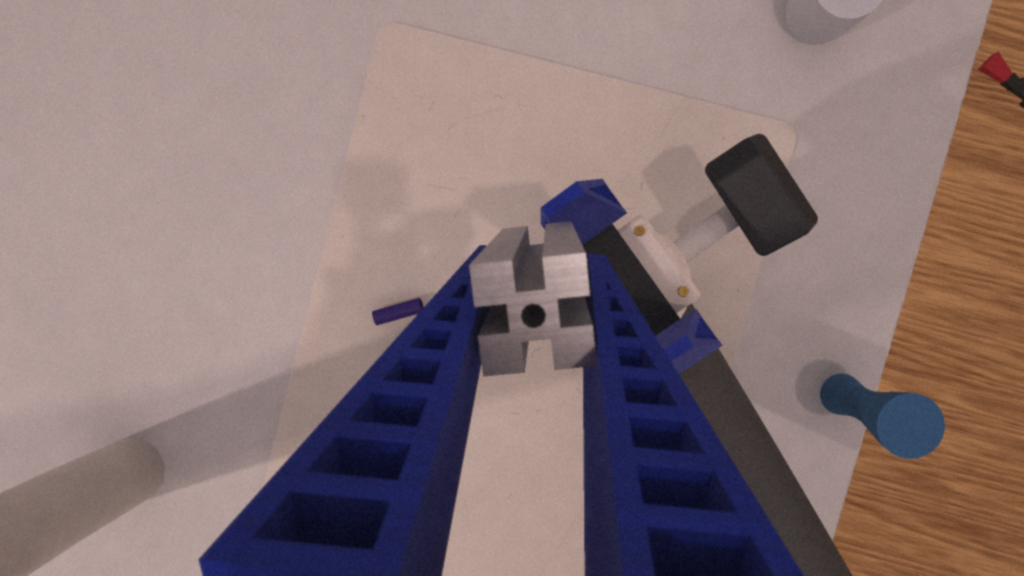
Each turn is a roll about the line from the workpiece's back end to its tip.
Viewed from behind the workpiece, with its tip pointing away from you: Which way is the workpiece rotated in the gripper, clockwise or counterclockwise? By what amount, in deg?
Counterclockwise, 11 deg
